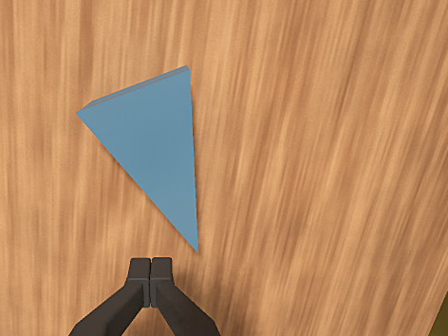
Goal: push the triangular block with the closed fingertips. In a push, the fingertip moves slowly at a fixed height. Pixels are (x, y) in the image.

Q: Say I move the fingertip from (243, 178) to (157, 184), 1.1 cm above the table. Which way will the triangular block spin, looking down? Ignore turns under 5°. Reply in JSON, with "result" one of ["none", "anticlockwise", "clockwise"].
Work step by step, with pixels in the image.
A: In the image, it goes mostly left.
The center of mass is at (157, 141).
The push's line passes below the center of mass.
Pushing left, below the center of mass, turns it clockwise.
Answer: {"result": "clockwise"}
